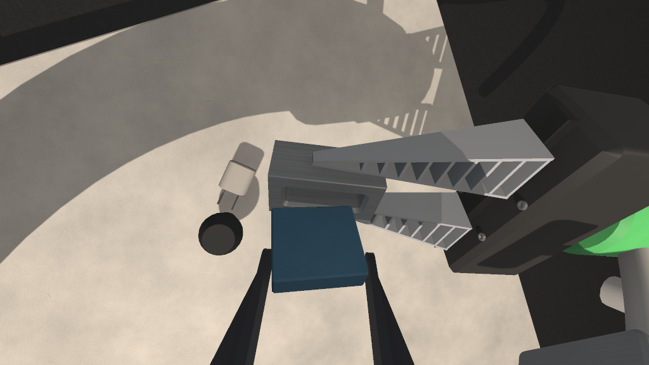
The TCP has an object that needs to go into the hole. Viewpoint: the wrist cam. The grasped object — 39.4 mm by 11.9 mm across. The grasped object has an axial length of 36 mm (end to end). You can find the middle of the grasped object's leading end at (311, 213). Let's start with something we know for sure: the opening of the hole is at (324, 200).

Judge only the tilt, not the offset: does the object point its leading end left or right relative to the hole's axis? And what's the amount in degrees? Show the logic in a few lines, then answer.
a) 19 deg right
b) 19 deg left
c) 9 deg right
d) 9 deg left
Leading end at (311, 213)
30 mm back along its center line: (319, 270)
If it were straight, that would be at (307, 272)
The difference has a component of 11.4 px right
At about 2.36 px/mm, that's 11.4 / 2.36 = 4.8 mm
Its tail end leans asin(4.8 / 30) = 9° that way, so its leading end points left
=> d
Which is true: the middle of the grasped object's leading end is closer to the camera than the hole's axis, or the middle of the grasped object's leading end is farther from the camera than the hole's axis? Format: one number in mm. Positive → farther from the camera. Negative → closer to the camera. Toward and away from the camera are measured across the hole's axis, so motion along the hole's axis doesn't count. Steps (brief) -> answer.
Leading end at (311, 213), hole at (324, 200)
Gap along the axis ≈ 8.4 mm
Pushed straight in, it lands at (312, 199)
Its miss has a component of 0.5 px closer to the camera
Scale that way ≈ 1.13 px/mm
Offset = 0.5 / 1.13 = 0.4 mm
=> -0.4
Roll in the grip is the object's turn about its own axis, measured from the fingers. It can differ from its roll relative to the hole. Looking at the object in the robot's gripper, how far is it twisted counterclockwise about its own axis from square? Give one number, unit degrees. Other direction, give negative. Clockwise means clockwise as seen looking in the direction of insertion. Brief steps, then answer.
Across its leading end, its midline runs from (272, 214) to (348, 212)
Square in the fingers, that would run from (273, 216) to (348, 209)
So it's rolled about 6° clockwise
=> -6
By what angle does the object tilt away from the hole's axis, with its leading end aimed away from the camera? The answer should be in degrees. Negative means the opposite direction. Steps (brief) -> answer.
If it were straight, the object would be seen about 57° from end-on
It's seen about 53° from end-on
Its tail end leans 57 - 53 = 4° closer to the camera, so its leading end points farther from the camera
=> 4
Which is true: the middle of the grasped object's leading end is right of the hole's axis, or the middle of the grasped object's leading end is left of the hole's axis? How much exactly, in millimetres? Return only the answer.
Left, 6.2 mm
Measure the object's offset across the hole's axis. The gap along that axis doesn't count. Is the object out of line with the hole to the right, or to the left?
left
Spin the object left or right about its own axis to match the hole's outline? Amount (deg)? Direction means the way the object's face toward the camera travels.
0 deg
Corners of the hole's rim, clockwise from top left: (285, 188), (366, 197), (359, 211), (284, 204)
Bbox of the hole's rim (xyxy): [284, 188, 366, 211]
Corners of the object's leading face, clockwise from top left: (272, 207), (350, 205), (346, 218), (273, 220)
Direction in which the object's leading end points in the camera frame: [-0.14, -0.72, 0.68]
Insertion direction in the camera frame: [0.02, -0.77, 0.64]
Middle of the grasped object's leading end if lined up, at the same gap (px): (323, 214)
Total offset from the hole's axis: 6.2 mm
